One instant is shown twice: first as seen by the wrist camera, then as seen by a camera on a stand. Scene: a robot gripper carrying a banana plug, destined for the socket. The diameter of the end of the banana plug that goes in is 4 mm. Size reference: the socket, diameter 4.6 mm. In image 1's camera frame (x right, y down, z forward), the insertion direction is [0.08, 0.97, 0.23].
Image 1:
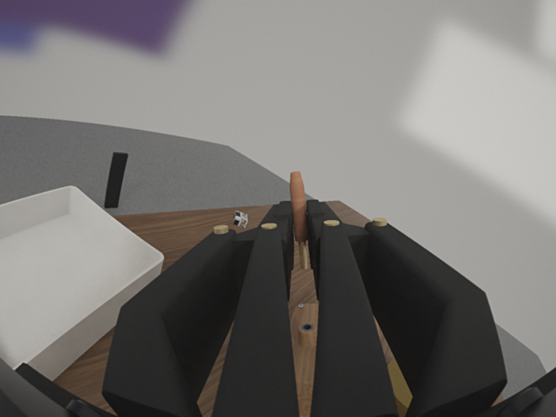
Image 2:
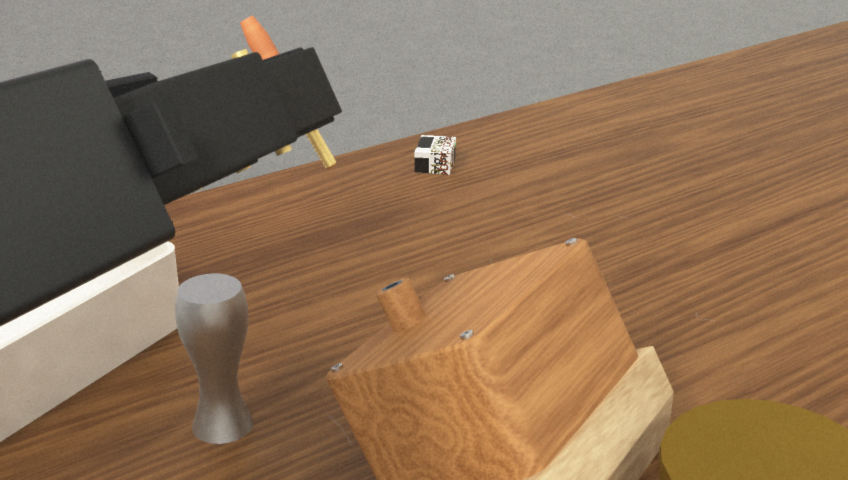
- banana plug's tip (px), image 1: (304, 268)
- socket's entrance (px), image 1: (307, 327)
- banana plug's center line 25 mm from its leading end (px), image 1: (300, 226)
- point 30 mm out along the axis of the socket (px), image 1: (306, 288)
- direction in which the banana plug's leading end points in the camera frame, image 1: [0.12, 0.94, 0.31]
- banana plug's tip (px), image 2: (331, 166)
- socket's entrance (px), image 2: (392, 285)
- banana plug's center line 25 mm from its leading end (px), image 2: (292, 97)
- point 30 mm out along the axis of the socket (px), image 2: (351, 202)
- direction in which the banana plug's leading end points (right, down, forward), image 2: [0.48, 0.85, 0.21]
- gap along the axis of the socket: 43.1 mm
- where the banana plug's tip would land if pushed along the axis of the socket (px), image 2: (390, 286)
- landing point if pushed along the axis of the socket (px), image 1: (306, 327)

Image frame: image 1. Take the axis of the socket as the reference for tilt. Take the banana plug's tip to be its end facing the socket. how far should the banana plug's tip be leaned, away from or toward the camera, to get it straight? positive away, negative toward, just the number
-4.9°

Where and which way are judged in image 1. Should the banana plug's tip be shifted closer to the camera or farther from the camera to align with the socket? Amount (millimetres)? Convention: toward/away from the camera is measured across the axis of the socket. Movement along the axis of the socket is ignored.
0.6 mm farther

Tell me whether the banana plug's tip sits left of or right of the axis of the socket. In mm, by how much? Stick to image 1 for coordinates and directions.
0.5 mm left

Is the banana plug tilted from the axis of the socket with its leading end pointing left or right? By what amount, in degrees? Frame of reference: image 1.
1.7 deg right

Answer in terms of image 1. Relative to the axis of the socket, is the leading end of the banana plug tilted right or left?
right

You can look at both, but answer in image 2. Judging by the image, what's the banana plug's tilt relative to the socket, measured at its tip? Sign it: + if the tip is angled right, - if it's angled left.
4.2°

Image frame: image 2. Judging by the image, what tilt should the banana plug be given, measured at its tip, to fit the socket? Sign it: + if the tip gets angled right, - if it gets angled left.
-4.2°
